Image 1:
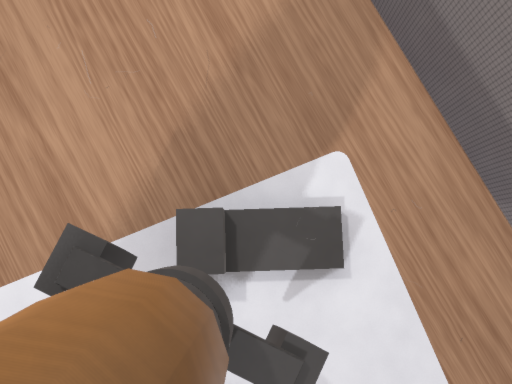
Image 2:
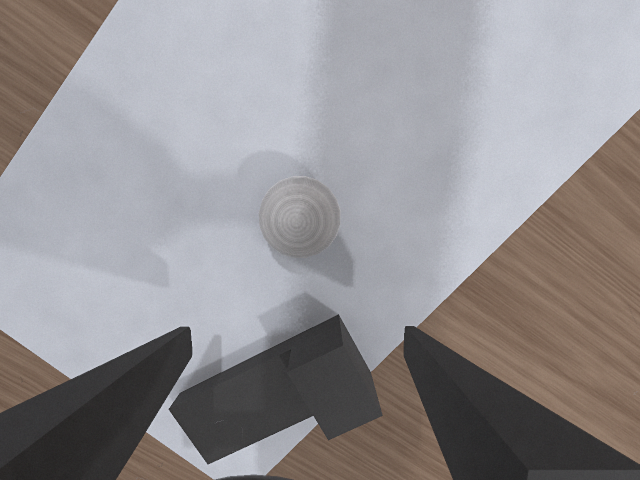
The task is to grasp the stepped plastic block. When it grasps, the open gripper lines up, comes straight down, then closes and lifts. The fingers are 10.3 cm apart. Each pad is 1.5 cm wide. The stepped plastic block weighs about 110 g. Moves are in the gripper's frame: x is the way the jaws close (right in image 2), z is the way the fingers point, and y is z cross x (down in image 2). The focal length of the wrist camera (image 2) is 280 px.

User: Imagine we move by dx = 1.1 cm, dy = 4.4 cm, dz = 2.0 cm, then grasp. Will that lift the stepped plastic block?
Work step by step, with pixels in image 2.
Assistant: Open fingertips: (233, 390) and (409, 390)
Their height above the table: 2.4 cm
Way in: clear.
The fingers overlap it by 1.3 cm from their tips.
Width at the pads: 4.5 cm
Once gripped, the pads press on it about 5° from head-on.
Weight: about 110 g
Center of mass: (289, 387), 3.2 cm horizontally from the middle of where it's gripped
The pads can hold that.
Answer: Yes

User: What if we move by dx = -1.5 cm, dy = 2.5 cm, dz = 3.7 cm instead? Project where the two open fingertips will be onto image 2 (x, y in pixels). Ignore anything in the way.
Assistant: (198, 345) and (361, 345)

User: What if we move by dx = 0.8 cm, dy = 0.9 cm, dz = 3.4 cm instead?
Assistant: (232, 324) and (400, 323)

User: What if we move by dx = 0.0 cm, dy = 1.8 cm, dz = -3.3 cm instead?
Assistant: (156, 429) and (426, 429)
